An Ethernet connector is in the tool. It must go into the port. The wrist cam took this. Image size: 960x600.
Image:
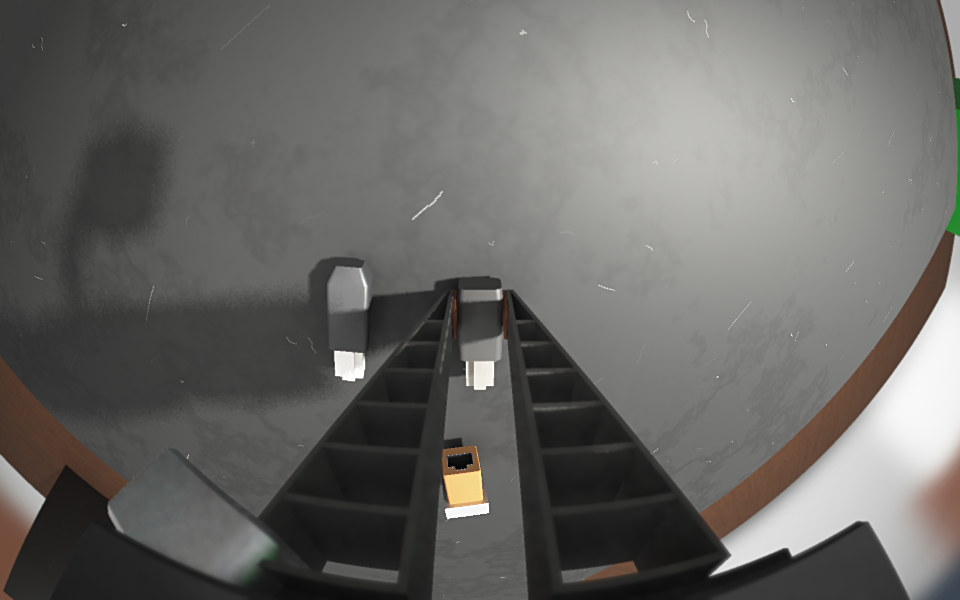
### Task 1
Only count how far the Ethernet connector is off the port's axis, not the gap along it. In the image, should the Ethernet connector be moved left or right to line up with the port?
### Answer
Left

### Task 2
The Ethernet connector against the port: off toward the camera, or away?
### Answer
away

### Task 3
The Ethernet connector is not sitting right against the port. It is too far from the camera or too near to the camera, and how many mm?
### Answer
Too far from the camera, by 9 mm.

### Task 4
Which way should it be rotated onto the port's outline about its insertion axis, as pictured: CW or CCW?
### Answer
CCW

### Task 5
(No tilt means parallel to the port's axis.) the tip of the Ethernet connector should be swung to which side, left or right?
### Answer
right

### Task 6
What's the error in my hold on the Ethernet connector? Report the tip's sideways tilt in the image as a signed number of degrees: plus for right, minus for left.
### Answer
-2.6°

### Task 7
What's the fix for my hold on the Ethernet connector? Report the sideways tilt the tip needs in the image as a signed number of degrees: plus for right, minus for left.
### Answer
2.6°
